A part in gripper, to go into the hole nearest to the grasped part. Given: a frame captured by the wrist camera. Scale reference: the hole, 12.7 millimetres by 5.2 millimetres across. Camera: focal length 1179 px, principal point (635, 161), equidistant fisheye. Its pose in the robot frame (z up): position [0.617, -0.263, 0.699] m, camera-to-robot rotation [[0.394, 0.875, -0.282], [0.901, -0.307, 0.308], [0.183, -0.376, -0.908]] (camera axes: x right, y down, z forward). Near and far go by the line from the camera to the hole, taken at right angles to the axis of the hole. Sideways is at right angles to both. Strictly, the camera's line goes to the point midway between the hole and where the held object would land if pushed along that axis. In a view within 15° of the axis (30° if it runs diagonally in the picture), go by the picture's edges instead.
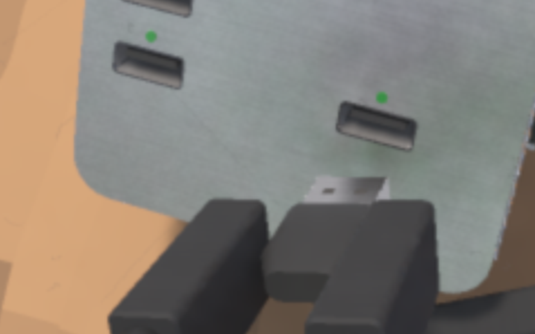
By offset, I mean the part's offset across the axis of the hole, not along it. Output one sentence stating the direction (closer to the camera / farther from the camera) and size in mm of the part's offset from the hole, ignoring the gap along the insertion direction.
The part is 8.2 mm farther from the camera.
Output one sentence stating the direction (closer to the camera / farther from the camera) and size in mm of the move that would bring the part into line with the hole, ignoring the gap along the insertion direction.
Move it 8.2 mm closer to the camera.
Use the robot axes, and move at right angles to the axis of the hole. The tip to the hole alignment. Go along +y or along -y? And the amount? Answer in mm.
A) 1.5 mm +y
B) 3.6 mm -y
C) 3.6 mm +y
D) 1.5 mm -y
C
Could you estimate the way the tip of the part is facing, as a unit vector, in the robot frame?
[-0.61, 0.43, -0.66]
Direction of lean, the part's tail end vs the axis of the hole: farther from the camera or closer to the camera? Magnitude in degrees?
0 degrees
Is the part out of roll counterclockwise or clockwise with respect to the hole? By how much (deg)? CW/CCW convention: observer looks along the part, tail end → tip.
Counterclockwise, 16 degrees
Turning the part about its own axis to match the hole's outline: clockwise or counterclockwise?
Clockwise
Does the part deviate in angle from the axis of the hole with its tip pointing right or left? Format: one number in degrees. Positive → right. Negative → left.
0
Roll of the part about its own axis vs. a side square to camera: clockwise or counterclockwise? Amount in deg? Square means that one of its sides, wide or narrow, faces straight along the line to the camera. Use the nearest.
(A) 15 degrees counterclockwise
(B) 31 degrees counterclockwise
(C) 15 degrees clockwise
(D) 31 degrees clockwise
B
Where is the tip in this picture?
(354, 188)
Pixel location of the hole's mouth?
(376, 126)
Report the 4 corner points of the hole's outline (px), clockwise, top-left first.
(342, 102), (415, 122), (409, 149), (337, 130)
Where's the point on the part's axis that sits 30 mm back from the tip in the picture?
(305, 281)
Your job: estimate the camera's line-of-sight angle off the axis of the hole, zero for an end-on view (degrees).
27 degrees
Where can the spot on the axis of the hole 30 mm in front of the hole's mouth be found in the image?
(330, 207)
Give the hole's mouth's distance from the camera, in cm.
19.7 cm
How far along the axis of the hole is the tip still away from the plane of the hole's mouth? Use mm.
7.5 mm
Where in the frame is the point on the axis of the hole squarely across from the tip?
(365, 144)
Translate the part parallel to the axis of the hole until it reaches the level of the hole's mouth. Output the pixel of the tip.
(364, 169)
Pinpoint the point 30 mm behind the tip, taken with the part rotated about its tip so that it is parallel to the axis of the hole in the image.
(305, 281)
